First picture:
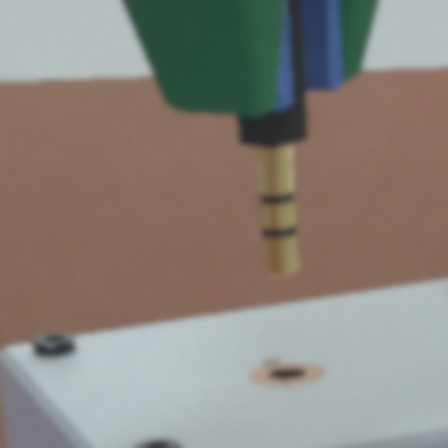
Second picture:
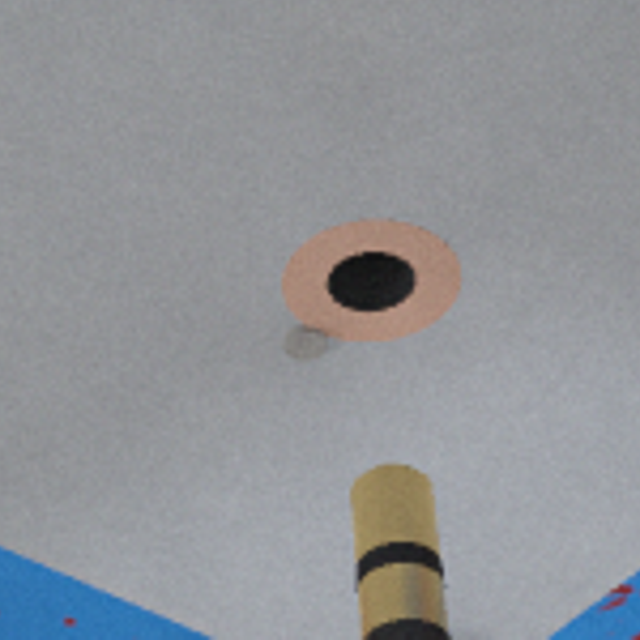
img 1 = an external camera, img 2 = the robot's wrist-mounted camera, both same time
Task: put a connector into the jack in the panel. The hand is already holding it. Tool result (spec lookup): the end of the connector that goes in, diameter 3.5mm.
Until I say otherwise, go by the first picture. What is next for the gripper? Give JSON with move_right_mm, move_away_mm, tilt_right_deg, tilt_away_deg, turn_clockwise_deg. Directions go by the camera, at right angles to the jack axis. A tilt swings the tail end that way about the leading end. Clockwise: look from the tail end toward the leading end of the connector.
{"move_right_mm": 0.0, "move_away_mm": 0.0, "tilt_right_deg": 0, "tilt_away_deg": 0, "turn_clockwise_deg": 0}
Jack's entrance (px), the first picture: (287, 374)
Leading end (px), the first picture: (281, 274)
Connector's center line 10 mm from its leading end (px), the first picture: (275, 178)
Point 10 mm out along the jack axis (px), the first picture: (281, 281)
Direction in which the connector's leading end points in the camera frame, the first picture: [0.06, 0.92, 0.39]
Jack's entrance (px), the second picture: (371, 281)
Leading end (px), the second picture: (390, 481)
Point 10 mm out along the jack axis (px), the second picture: (389, 466)
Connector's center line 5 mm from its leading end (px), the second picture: (400, 585)
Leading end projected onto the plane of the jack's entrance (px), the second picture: (371, 280)
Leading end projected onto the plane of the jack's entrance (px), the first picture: (287, 374)
